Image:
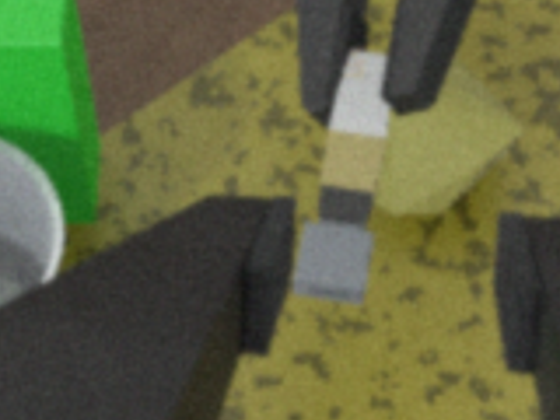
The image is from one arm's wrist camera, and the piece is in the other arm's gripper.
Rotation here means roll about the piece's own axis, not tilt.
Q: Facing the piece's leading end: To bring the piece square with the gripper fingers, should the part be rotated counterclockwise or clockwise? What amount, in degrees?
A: counterclockwise, 32 degrees
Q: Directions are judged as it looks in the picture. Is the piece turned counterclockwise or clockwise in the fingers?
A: clockwise
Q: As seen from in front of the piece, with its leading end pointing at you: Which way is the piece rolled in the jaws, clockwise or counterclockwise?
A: clockwise
